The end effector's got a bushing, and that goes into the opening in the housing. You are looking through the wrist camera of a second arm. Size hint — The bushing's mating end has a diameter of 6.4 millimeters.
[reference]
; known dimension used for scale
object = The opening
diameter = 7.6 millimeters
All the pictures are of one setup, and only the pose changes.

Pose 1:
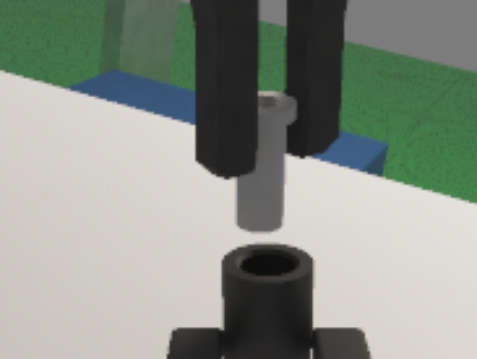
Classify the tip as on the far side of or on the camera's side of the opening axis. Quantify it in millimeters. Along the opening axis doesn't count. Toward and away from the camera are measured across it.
Far side, 1.1 mm
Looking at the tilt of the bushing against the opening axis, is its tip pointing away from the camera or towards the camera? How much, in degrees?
Away, 3°

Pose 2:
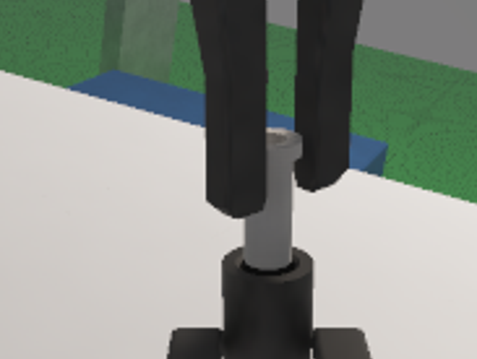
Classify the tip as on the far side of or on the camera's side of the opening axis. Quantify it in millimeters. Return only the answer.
0.0 mm
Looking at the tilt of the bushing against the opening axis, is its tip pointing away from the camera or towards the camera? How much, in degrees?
0°

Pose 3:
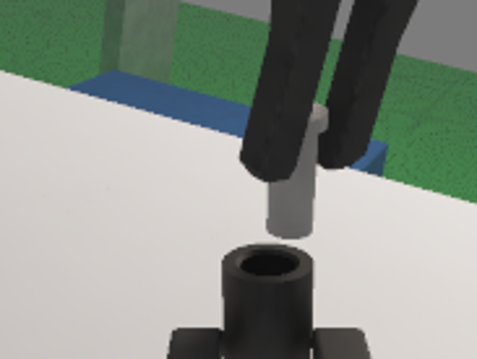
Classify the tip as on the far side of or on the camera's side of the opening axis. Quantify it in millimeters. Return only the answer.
Far side, 3.0 mm
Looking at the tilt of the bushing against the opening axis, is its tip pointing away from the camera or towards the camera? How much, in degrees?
Away, 2°

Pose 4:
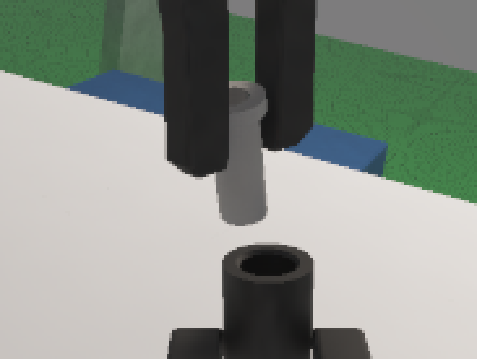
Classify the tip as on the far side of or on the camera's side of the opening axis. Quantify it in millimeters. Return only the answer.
Camera's side, 1.4 mm
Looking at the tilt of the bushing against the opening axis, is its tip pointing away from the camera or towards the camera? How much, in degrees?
Away, 12°

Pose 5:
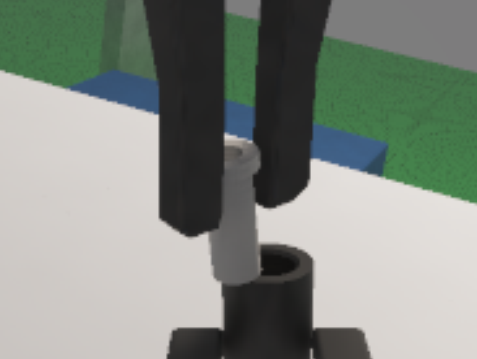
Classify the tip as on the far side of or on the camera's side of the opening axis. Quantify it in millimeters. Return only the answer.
Camera's side, 4.2 mm
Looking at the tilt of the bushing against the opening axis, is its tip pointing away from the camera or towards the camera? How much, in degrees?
Away, 5°

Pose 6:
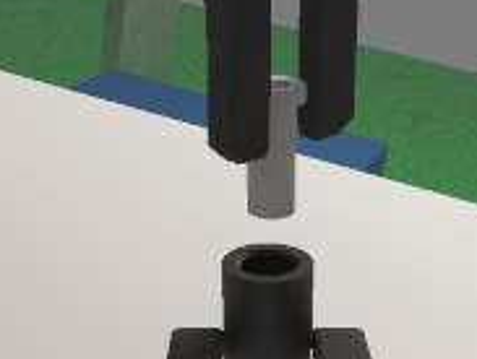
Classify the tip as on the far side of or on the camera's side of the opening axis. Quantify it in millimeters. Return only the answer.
Camera's side, 0.4 mm
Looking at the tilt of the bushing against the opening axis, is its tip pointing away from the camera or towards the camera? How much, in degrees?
0°

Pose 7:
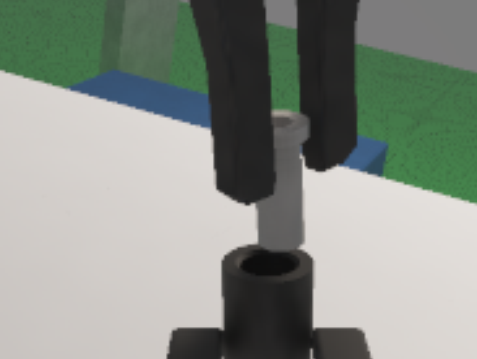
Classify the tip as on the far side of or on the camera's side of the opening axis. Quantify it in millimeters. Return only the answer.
Far side, 1.8 mm
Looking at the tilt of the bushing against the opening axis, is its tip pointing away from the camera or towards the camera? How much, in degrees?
Away, 3°
